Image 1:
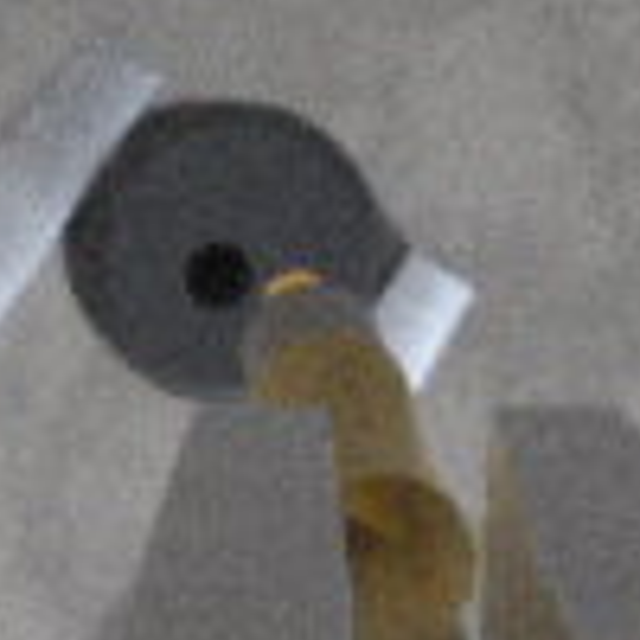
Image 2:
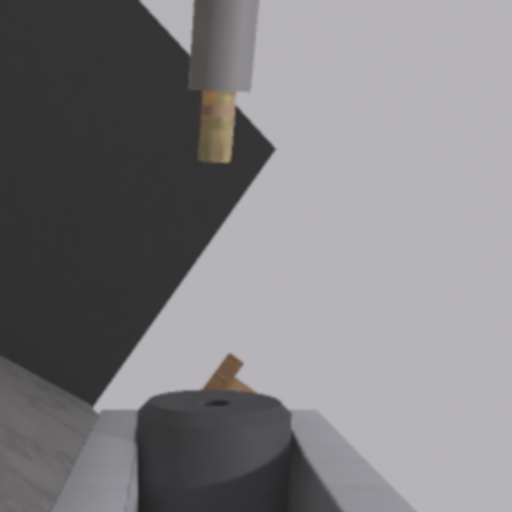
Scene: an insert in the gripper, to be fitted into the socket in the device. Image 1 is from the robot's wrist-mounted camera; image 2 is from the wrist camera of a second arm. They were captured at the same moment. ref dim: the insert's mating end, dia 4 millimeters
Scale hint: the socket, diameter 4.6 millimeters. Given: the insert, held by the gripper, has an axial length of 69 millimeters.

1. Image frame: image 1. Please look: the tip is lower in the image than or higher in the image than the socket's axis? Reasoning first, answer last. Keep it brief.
Tip at [297, 306], socket at [219, 276]
Gap along the axis ≈ 30.0 mm
Pushed straight in, it lands at [218, 267]
Its miss has a component of 9.2 px toward the top of the picture
Scale that way ≈ 15.07 px/mm
Offset = 9.2 / 15.07 = 0.6 mm
Final answer: higher
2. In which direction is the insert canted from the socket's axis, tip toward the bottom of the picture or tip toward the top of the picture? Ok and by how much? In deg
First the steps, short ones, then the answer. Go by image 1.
Tip at [297, 306]
30 mm back along its center line: [358, 501]
If it were straight, that would be at [416, 365]
The difference has a component of 137.7 px toward the bottom of the picture
At about 22.37 px/mm, that's 137.7 / 22.37 = 6.2 mm
Its back end leans asin(6.2 / 30) = 12° that way, so its tip points toward the top of the picture
Final answer: 12 degrees up
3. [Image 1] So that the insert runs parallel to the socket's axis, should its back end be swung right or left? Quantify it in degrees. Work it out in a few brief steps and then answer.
Tip at [297, 306]
30 mm back along its center line: [358, 501]
If it were straight, that would be at [416, 365]
The difference has a component of 52.4 px left
At about 22.19 px/mm, that's 52.4 / 22.19 = 2.4 mm
Its back end leans asin(2.4 / 30) = 5° that way, so its tip points right
Final answer: 5 degrees right
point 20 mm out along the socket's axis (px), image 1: [268, 302]
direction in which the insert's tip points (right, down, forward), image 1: [-0.03, -0.34, 0.94]
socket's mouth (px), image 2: [212, 402]
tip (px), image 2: [213, 160]
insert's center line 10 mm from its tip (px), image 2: [221, 69]
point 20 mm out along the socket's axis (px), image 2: [215, 244]
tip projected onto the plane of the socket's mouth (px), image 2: [209, 402]
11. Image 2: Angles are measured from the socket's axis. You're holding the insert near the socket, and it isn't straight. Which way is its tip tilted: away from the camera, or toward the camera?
away
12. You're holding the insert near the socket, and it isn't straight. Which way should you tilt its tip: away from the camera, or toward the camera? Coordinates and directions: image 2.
toward
